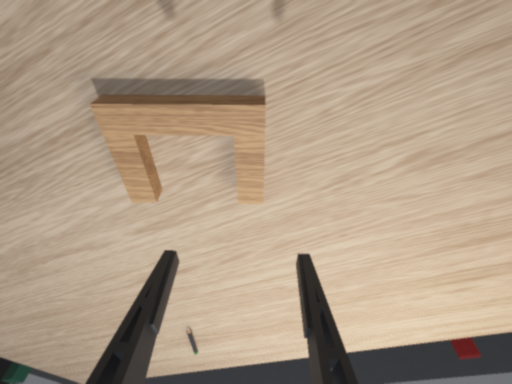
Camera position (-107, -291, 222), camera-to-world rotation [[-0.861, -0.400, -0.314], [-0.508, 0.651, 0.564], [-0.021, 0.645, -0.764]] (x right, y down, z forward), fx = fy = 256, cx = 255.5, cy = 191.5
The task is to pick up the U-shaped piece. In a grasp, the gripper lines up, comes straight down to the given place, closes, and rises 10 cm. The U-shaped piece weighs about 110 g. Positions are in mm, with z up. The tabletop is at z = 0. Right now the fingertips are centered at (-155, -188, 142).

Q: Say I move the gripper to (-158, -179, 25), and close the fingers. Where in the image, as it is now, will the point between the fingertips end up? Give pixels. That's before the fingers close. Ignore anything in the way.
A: (245, 153)

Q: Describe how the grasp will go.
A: The fingers miss it, and close on air.

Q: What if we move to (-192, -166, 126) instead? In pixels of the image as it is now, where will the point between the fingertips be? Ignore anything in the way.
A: (273, 272)

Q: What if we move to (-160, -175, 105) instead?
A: (239, 223)

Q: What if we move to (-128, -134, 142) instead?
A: (156, 288)

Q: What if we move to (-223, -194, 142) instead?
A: (343, 288)

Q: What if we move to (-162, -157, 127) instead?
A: (226, 266)

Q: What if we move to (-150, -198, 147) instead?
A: (238, 253)

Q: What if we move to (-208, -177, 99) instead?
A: (297, 239)
